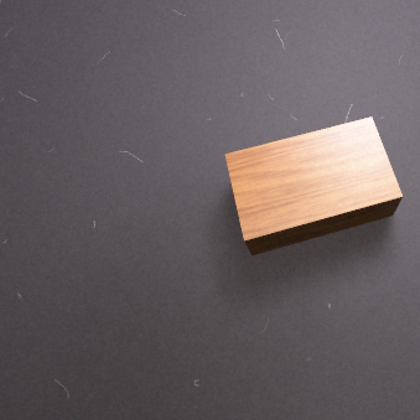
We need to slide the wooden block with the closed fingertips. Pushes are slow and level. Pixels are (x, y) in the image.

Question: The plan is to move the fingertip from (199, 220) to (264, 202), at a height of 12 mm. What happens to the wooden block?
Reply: It slides along with almost no turn.

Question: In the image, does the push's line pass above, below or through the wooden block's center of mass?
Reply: Through it

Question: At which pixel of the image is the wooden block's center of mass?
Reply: (312, 186)

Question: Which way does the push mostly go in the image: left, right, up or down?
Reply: right
